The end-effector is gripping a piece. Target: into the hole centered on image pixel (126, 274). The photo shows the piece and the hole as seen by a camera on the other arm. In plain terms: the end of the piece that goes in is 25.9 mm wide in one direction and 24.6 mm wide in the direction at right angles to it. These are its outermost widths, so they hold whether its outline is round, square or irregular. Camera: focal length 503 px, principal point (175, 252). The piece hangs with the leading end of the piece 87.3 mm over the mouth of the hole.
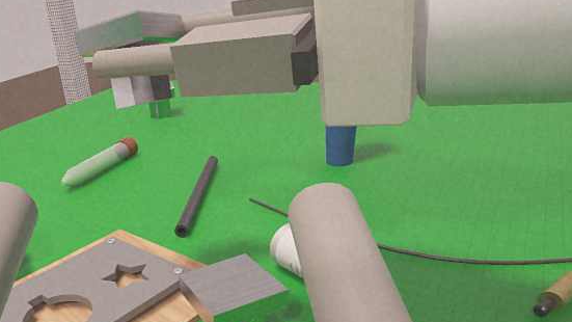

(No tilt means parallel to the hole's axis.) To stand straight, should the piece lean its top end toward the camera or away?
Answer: toward
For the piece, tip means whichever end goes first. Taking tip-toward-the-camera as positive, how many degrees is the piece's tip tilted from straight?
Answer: 14 degrees
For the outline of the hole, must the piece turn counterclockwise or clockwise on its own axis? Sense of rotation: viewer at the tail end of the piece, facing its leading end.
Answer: clockwise
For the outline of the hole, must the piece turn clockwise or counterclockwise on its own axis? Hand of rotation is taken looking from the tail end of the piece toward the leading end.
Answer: clockwise
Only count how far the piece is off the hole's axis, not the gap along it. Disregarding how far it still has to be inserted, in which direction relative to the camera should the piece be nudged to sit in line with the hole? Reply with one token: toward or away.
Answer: toward
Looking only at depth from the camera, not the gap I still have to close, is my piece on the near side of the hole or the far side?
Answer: It's on the far side.
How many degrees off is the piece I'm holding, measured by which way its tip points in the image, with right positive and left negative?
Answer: 3°
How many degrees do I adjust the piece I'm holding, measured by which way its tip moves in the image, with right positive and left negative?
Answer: -3°
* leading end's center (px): (144, 103)
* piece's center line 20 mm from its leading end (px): (135, 58)
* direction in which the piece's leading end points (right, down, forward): [0.18, 0.94, 0.27]
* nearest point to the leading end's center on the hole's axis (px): (96, 112)
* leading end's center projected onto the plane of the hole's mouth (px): (166, 264)
